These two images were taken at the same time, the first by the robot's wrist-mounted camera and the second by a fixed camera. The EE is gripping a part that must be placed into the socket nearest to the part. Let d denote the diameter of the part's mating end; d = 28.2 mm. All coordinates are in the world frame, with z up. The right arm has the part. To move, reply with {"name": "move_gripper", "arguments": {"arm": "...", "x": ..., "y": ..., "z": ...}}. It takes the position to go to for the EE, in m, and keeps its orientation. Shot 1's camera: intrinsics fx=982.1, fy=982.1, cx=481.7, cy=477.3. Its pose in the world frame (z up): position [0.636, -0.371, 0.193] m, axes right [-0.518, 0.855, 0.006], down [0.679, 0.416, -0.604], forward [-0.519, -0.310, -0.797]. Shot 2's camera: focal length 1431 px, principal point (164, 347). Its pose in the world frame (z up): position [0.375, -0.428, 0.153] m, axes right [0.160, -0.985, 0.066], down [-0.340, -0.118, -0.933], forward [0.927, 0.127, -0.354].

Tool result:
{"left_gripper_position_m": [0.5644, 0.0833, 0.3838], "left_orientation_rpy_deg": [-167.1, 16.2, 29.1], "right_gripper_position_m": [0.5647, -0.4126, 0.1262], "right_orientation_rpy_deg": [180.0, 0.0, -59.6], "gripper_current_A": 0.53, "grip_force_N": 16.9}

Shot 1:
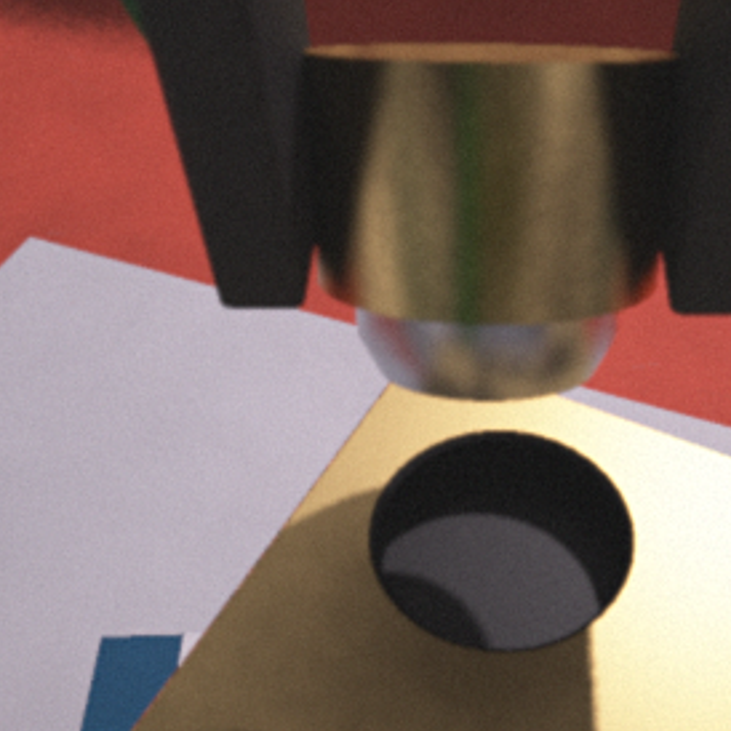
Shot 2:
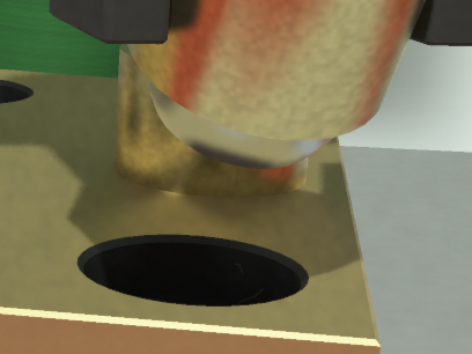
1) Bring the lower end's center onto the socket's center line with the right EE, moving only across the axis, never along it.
{"name": "move_gripper", "arguments": {"arm": "right", "x": 0.5688, "y": -0.4075, "z": 0.1262}}
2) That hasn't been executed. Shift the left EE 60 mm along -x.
{"name": "move_gripper", "arguments": {"arm": "left", "x": 0.5044, "y": 0.0833, "z": 0.3838}}
